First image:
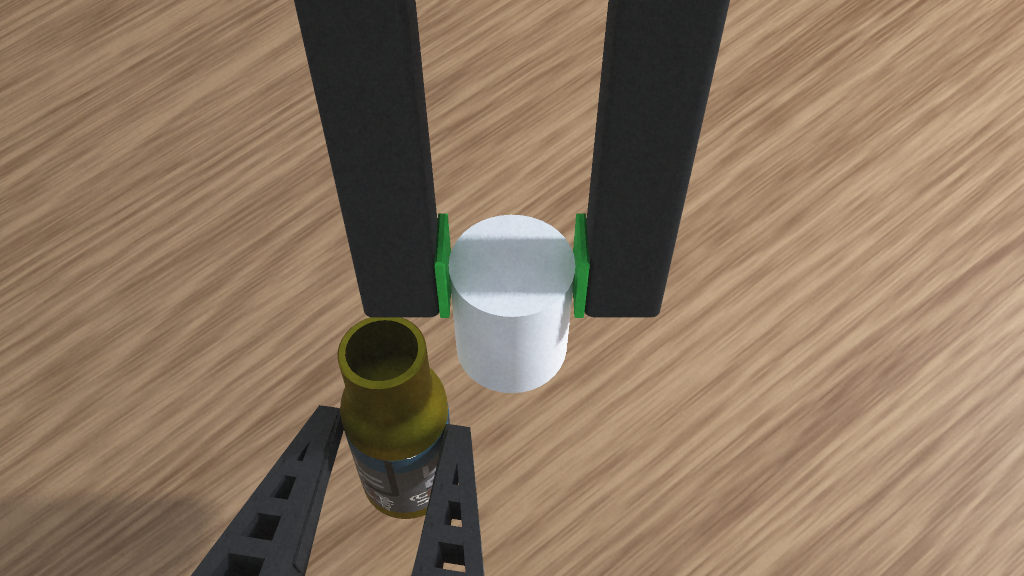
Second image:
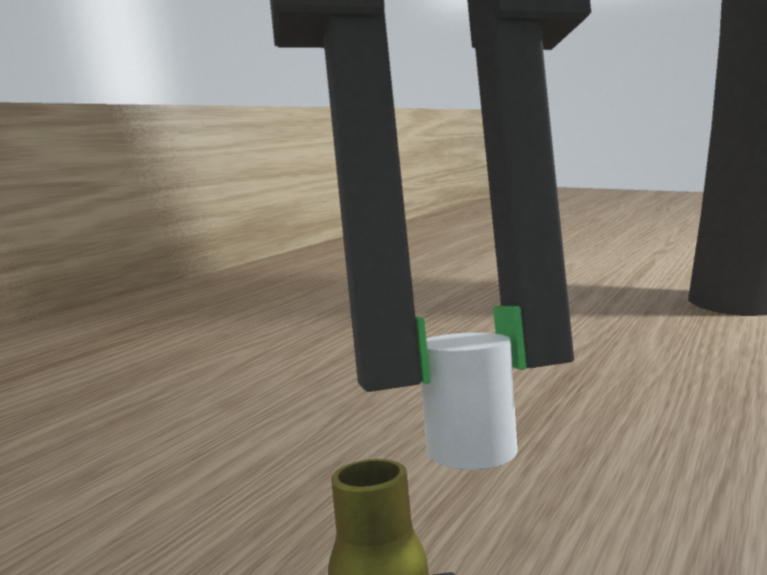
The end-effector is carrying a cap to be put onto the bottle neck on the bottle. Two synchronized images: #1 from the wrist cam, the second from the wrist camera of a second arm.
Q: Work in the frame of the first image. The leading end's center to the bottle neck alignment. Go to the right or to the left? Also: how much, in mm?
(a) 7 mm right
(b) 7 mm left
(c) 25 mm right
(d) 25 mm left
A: d

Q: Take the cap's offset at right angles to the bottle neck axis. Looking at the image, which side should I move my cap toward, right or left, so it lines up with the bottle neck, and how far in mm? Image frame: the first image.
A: Left, 25 mm

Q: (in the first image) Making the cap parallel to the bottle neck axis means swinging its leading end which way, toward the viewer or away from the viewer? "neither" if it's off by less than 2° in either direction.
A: Toward

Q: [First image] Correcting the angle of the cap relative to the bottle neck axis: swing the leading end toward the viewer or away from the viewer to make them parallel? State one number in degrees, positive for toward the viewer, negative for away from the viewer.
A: 2.6
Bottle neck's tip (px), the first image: [381, 349]
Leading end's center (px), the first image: [511, 344]
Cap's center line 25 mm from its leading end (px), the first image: [512, 268]
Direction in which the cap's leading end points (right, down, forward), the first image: [0.00, 0.57, 0.82]
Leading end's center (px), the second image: [471, 450]
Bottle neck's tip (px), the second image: [368, 472]
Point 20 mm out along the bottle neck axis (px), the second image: [360, 384]
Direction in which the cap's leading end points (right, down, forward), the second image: [0.08, 0.99, 0.07]
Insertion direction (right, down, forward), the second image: [0.09, 1.00, 0.02]
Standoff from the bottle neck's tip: 1 mm
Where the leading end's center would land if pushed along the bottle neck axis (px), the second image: [471, 453]
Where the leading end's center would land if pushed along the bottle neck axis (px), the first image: [511, 346]

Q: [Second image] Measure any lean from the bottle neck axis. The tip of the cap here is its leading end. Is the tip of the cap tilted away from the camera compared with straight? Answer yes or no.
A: yes
